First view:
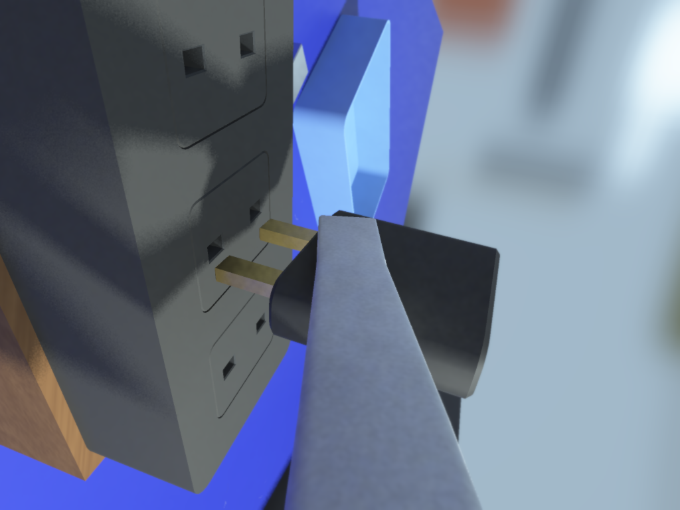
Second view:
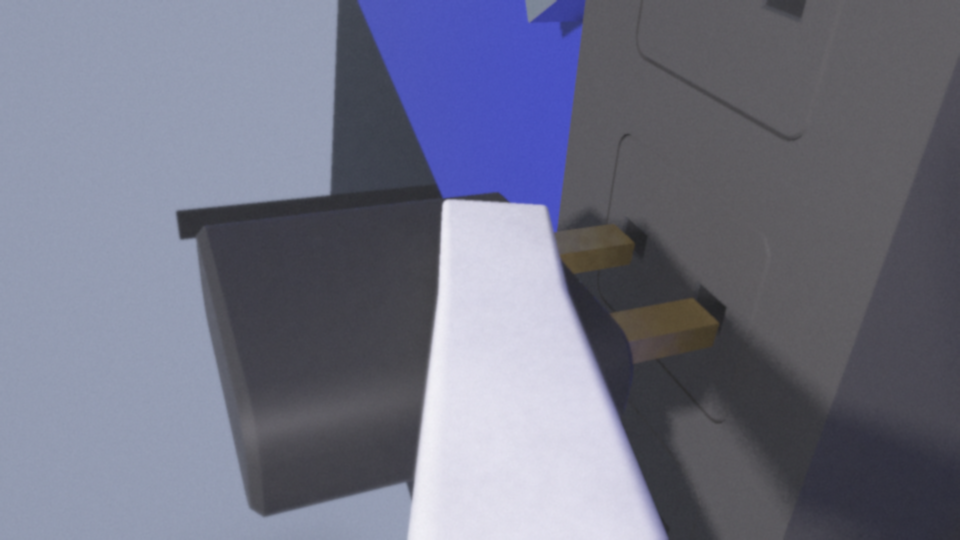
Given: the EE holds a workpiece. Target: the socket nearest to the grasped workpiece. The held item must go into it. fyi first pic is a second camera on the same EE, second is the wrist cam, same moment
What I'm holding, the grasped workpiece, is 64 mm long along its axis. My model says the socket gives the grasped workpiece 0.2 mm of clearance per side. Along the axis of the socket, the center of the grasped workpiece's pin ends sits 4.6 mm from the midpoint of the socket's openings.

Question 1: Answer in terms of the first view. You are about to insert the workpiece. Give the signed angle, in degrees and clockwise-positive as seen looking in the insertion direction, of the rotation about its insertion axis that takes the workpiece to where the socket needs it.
-2°

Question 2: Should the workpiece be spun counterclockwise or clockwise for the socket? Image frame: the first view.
Counterclockwise

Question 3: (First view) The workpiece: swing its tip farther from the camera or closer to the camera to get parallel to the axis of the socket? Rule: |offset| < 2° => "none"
none

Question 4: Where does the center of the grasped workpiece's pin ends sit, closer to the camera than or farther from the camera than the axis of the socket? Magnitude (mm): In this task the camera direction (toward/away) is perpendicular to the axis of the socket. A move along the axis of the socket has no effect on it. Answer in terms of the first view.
3 mm closer

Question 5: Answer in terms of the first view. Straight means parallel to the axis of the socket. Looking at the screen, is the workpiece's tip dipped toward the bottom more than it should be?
No
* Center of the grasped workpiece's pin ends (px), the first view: (244, 246)
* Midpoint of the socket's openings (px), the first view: (237, 227)
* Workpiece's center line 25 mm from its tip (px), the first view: (330, 271)
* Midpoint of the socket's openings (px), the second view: (668, 271)
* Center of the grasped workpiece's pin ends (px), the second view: (662, 279)
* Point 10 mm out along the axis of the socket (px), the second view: (612, 279)
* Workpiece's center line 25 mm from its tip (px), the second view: (512, 305)
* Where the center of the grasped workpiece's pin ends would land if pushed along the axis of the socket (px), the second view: (687, 275)
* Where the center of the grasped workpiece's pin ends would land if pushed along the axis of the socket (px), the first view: (229, 242)
